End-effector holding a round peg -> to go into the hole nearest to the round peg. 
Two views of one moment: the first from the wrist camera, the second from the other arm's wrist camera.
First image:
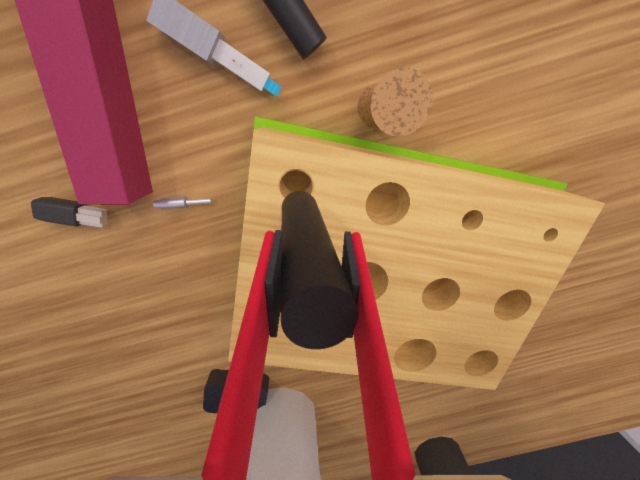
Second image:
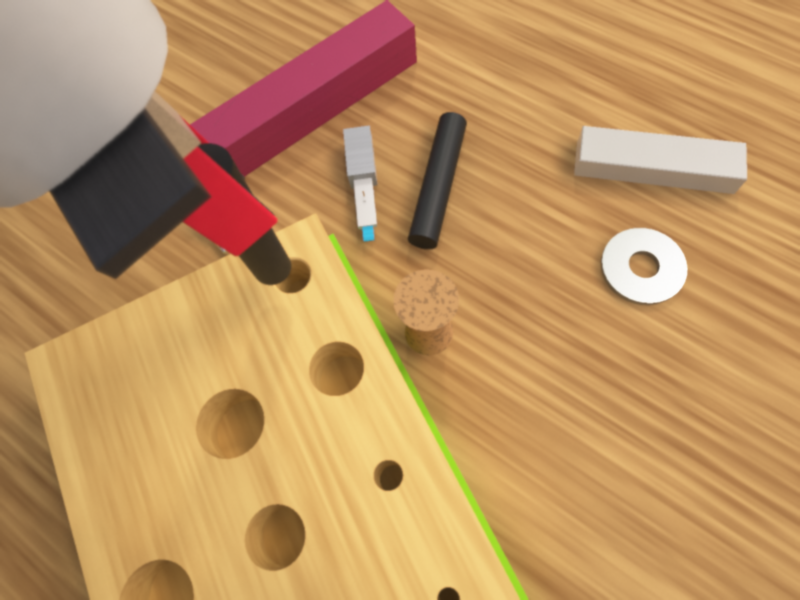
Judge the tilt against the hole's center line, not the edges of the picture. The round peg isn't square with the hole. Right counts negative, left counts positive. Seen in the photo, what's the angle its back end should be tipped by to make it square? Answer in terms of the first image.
4°
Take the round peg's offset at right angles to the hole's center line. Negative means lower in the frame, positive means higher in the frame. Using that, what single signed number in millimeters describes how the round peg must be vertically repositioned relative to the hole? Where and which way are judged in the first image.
+5.7 mm
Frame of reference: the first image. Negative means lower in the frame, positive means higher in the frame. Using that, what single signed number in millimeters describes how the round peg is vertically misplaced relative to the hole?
-5.7 mm
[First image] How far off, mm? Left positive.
-1.9 mm
